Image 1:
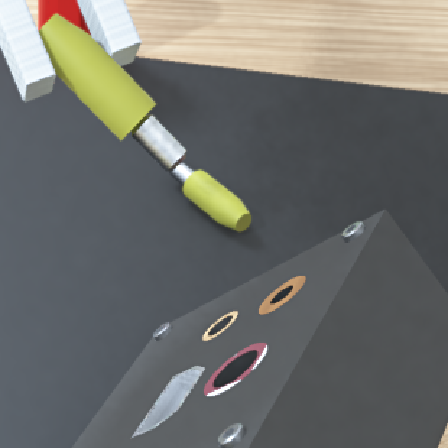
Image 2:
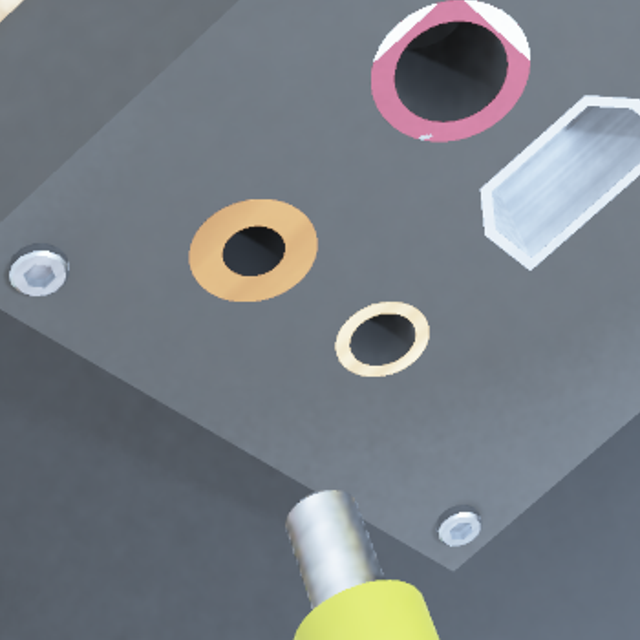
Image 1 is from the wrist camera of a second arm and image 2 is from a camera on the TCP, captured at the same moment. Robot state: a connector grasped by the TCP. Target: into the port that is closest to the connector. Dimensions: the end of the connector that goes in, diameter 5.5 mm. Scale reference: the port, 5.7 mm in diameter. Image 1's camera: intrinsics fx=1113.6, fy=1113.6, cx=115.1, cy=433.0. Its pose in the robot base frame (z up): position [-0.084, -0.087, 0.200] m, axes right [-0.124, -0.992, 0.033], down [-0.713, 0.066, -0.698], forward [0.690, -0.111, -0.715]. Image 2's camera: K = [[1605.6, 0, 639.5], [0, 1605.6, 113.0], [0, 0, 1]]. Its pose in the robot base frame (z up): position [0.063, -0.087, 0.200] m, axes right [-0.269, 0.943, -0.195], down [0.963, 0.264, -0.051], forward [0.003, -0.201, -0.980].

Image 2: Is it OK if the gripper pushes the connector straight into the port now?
Not yet. Tilt the connector's back end 4.1° left and 6.8° to the near side, pivoting on its tip. Then slide it straight in.
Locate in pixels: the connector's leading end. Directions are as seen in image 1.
(179, 164)
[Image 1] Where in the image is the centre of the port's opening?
(281, 295)
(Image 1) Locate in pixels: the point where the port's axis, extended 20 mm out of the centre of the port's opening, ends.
(221, 217)
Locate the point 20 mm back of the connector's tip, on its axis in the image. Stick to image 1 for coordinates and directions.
(105, 87)
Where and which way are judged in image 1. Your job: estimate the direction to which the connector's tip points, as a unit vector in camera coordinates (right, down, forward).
[0.71, 0.68, 0.17]
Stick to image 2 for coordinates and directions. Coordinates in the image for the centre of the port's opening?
(254, 251)
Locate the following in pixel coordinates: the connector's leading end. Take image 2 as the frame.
(318, 507)
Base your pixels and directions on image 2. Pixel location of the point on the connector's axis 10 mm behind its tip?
(355, 613)
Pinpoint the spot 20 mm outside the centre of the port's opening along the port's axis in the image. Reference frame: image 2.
(289, 392)
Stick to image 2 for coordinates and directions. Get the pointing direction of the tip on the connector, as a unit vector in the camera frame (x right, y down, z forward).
[-0.41, -0.59, 0.70]
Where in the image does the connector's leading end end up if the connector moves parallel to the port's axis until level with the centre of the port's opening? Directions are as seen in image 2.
(254, 251)
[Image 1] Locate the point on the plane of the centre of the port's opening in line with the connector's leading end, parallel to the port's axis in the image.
(281, 295)
